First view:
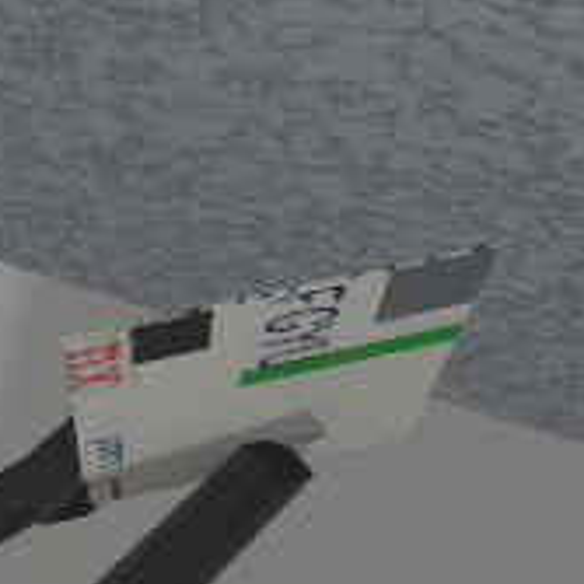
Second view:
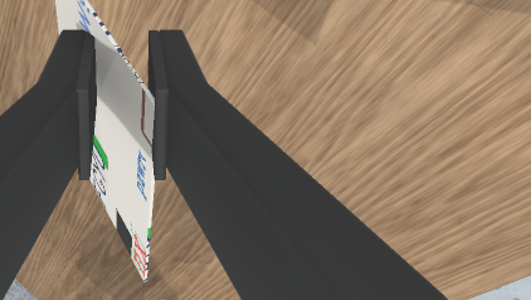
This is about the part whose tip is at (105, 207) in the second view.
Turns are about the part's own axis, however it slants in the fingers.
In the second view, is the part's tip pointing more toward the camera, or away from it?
away

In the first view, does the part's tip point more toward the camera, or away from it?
toward

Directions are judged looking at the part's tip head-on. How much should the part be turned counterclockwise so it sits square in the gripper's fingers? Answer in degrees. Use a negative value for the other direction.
27

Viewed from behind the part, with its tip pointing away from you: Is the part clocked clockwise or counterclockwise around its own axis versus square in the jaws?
counterclockwise

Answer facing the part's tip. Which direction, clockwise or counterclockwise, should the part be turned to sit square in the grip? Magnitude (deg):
counterclockwise, 27°

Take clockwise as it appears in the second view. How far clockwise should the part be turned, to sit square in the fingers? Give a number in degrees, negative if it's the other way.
27
